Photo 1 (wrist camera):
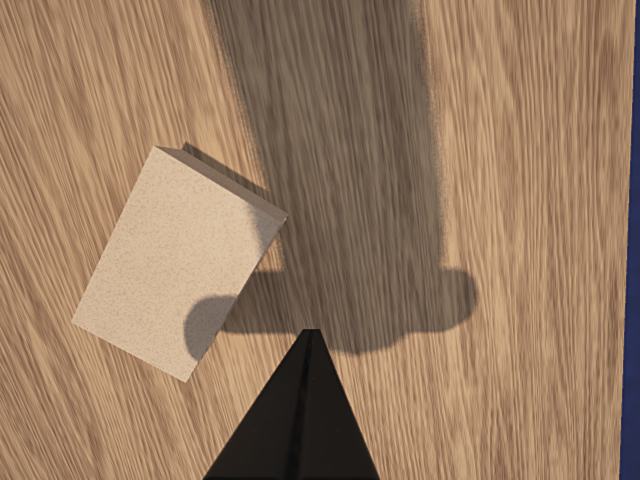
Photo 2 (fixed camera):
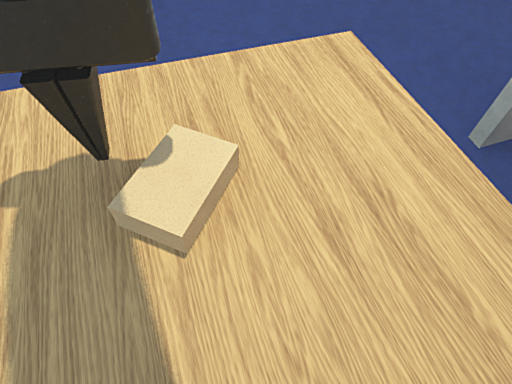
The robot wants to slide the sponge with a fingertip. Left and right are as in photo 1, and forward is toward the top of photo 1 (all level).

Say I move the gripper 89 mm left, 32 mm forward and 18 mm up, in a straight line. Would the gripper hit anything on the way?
Yes.

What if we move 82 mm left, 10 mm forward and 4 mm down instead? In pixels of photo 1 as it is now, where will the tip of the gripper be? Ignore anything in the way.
(168, 316)

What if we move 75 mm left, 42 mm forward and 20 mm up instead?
(150, 277)

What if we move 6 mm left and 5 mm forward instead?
(300, 329)

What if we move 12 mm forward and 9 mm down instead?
(312, 311)
